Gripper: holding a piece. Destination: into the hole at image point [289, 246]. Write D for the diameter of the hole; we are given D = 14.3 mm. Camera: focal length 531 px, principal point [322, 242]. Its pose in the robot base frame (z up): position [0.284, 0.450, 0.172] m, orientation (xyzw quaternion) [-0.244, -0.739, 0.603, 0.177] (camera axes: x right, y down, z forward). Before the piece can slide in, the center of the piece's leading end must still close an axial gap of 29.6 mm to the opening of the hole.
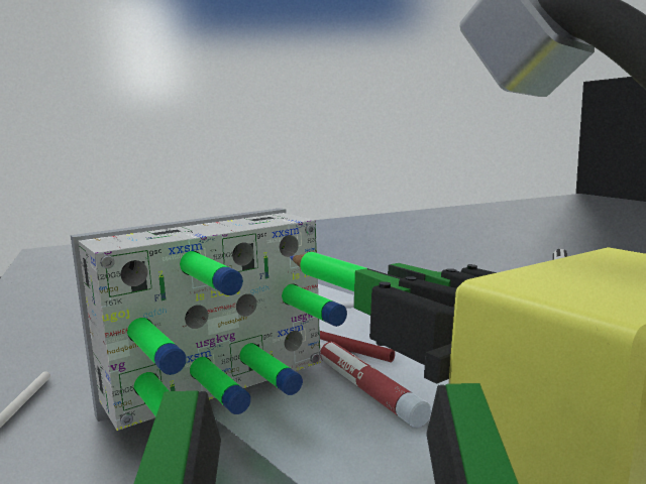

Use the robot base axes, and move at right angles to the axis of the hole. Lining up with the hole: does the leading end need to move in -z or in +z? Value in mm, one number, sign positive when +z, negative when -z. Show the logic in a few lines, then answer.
Move down in the image ≈ -6.1 mm, along [0.41, 0.00, -0.91]
Move away from the camera ≈ 15.7 mm, along [-0.91, 0.00, -0.41]
z: -6.1 × -0.91 + 15.7 × -0.41 = -0.9 mm
=> -0.9
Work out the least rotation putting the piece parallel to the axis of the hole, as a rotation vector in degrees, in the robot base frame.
[1, 0, -4]
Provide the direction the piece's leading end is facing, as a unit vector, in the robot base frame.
[0.06, -1.00, 0.02]
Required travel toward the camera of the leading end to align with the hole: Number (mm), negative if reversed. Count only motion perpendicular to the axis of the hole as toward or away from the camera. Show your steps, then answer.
Leading end at [290, 257], hole at [289, 246]
Gap along the axis ≈ 29.6 mm
Pushed straight in, it lands at [265, 248]
Its miss has a component of 21.3 px toward the camera
Scale that way ≈ 1.36 px/mm
Offset = 21.3 / 1.36 = 15.7 mm
=> -15.7
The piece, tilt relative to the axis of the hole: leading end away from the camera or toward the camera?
Toward
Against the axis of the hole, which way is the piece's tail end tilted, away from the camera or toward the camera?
Away
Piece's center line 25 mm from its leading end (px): [317, 266]
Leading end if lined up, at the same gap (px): [315, 254]
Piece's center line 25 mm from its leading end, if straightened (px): [315, 265]
